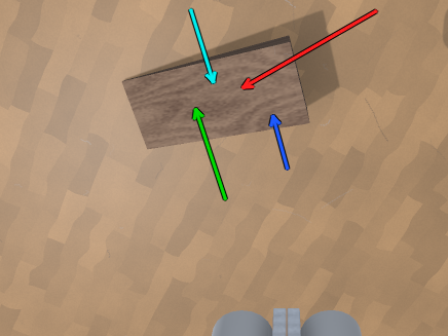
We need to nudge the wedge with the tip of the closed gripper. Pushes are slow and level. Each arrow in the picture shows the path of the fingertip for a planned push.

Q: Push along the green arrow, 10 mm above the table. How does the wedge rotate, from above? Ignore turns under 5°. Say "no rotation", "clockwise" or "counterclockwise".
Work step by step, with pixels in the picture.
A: The push goes from (225, 198) to (195, 109).
In the picture, it goes mostly up.
The center of mass is at (236, 92).
The push's line passes left of the center of mass.
Pushing up, left of the center of mass, turns it clockwise.
Answer: clockwise
